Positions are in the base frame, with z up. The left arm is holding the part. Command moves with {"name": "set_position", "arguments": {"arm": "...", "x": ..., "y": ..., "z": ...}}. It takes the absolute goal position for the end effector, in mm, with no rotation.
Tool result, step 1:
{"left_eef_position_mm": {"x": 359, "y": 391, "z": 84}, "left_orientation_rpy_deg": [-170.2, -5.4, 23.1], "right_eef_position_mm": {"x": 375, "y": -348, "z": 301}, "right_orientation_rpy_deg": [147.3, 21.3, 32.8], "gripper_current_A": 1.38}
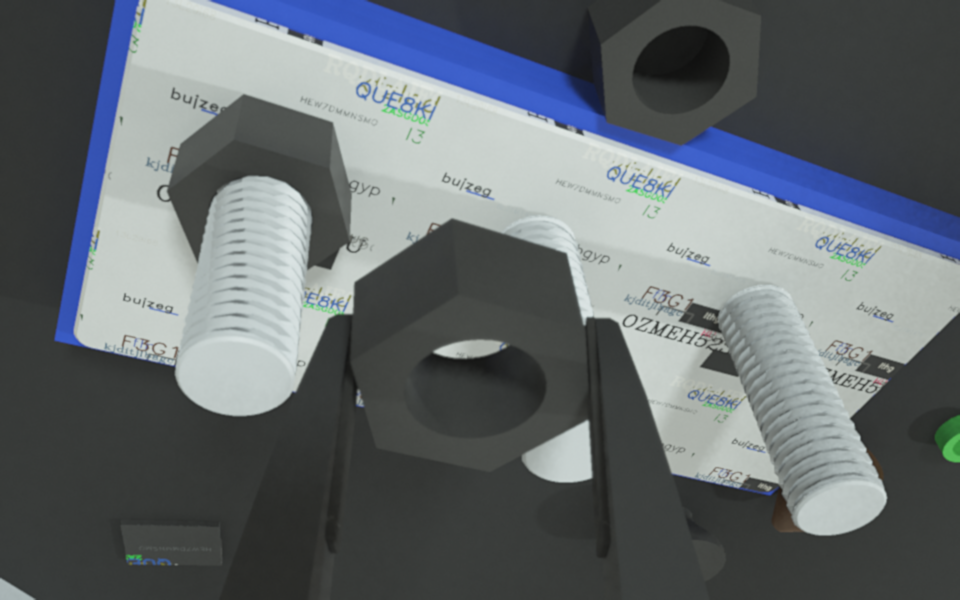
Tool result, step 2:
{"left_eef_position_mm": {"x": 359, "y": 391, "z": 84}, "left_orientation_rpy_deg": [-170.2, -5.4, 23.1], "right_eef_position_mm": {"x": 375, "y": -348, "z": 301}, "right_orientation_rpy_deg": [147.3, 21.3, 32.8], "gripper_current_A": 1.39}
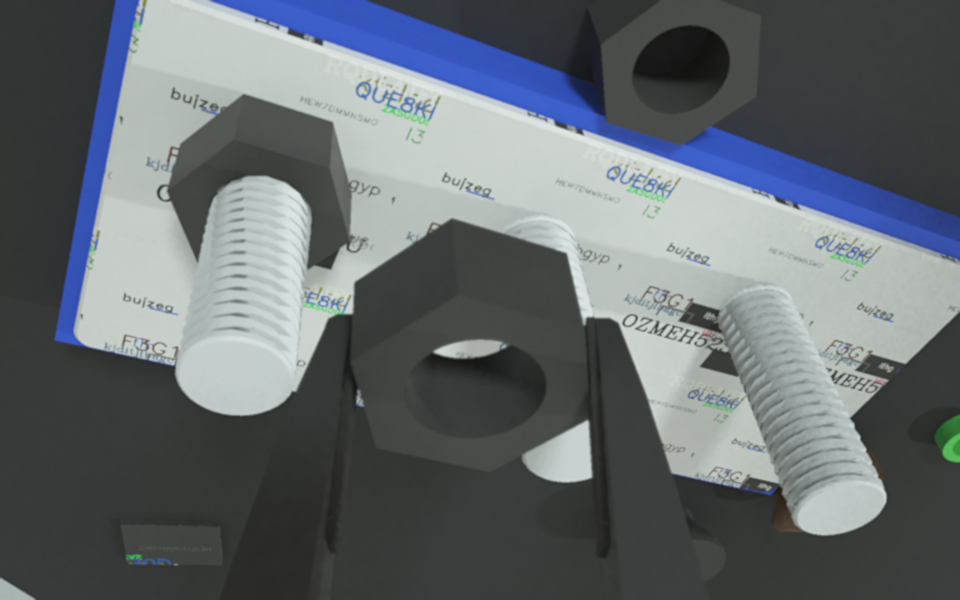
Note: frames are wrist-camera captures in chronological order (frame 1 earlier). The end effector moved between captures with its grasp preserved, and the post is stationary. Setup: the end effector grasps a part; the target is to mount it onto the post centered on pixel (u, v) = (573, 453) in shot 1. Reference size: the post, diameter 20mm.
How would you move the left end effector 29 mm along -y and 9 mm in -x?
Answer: {"name": "set_position", "arguments": {"arm": "left", "x": 350, "y": 362, "z": 84}}
